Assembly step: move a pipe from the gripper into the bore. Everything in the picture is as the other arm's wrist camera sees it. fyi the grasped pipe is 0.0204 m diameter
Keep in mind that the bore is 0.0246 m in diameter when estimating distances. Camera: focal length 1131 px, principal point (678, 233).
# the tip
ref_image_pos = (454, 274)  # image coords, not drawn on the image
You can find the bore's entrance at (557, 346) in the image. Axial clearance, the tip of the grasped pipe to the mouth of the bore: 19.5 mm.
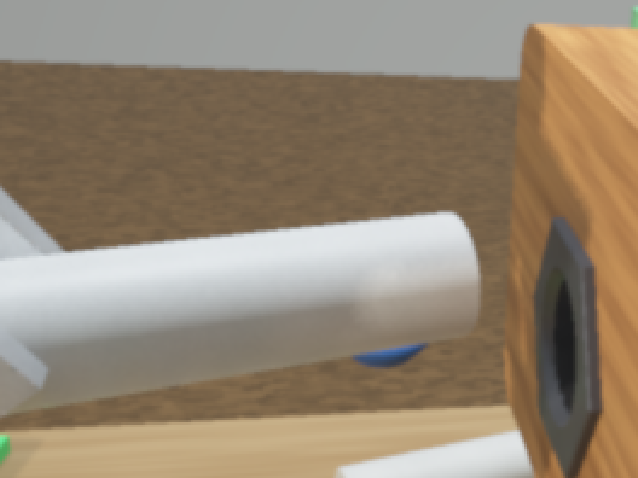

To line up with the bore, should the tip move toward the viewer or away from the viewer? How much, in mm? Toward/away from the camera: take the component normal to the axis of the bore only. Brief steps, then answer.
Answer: Tip at (454, 274), bore at (557, 346)
Gap along the axis ≈ 19.5 mm
Pushed straight in, it lands at (570, 272)
Its miss has a component of 15.2 px toward the viewer
Scale that way ≈ 1.28 px/mm
Offset = 15.2 / 1.28 = 11.9 mm
Answer: 11.9 mm away
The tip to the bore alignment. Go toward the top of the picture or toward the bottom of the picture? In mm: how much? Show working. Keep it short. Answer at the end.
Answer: Tip at (454, 274), bore at (557, 346)
Gap along the axis ≈ 19.5 mm
Pushed straight in, it lands at (570, 272)
Its miss has a component of 74.1 px toward the top of the picture
Scale that way ≈ 5.75 px/mm
Offset = 74.1 / 5.75 = 12.9 mm
Answer: 12.9 mm down
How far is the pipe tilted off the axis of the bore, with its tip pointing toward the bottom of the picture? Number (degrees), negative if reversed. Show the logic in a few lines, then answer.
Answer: Tip at (454, 274)
50 mm back along its center line: (118, 321)
If it were straight, that would be at (117, 283)
The difference has a component of 39.8 px toward the bottom of the picture
At about 6.9 px/mm, that's 39.8 / 6.9 = 5.8 mm
Its back end leans asin(5.8 / 50) = 7° that way, so its tip points toward the top of the picture
Answer: -7
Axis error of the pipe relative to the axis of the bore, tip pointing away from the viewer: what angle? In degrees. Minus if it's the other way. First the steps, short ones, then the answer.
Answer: If it were straight, the pipe would be seen about 83° from end-on
It's seen about 68° from end-on
Its back end leans 83 - 68 = 15° toward the viewer, so its tip points away from the viewer
Answer: 15
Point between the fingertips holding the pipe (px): (29, 348)
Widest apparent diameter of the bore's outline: 138 px
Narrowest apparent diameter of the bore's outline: 30 px
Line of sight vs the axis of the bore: 78 degrees
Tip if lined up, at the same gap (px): (447, 351)
